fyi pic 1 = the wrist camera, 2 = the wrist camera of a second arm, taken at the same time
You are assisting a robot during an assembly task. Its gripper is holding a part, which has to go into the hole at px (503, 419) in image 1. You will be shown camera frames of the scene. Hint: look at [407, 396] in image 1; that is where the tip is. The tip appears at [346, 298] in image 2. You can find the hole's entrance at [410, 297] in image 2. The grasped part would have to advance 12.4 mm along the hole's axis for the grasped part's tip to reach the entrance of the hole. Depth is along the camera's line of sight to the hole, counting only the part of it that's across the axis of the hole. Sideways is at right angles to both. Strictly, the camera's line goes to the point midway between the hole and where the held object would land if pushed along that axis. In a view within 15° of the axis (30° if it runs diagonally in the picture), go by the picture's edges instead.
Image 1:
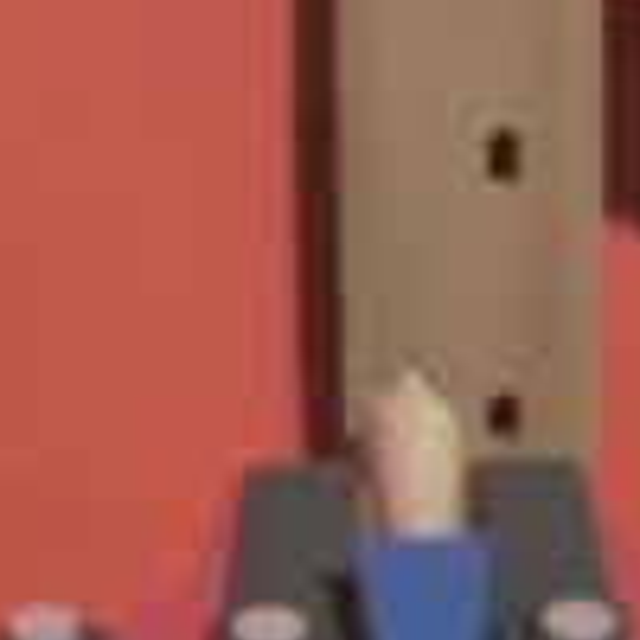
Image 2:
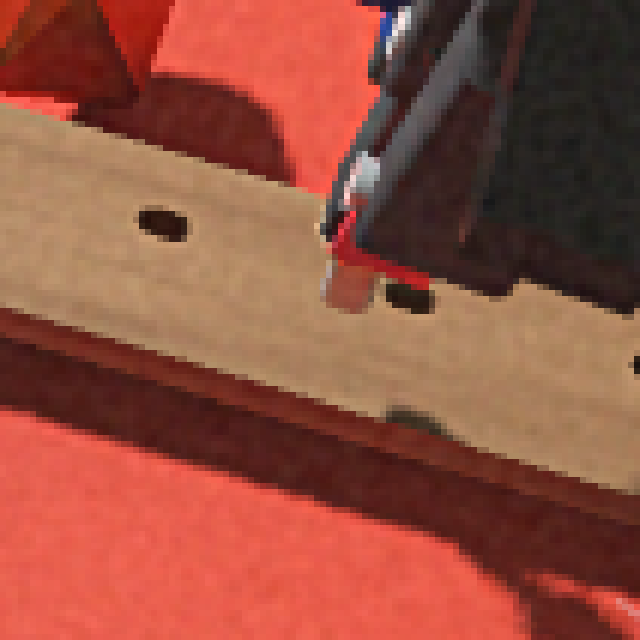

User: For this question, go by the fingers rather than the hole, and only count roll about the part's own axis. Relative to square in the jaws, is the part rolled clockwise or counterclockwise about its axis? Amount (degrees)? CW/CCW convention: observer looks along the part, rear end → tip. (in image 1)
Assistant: Hard to tell from this view: somewhere between 26° clockwise and 4° counterclockwise. A closer look or another angle would help.
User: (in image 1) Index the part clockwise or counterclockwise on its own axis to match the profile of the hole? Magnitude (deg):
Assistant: Can't tell exactly from this view: probably between 11° clockwise and 19° counterclockwise. A closer look or another angle would help.
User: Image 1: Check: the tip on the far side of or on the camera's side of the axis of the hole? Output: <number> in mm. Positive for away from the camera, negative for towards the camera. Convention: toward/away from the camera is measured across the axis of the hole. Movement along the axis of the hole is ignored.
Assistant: -12
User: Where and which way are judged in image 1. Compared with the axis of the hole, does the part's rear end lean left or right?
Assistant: left
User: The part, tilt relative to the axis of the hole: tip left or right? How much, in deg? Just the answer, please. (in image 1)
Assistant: 6° right
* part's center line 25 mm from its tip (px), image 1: [412, 486]
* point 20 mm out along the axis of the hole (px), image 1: [542, 483]
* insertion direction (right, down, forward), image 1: [-0.16, -0.18, 0.97]
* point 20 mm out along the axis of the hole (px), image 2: [450, 187]
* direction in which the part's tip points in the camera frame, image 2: [-0.09, 0.48, 0.87]
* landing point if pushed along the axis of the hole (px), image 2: [324, 363]
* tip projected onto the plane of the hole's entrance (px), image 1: [391, 361]
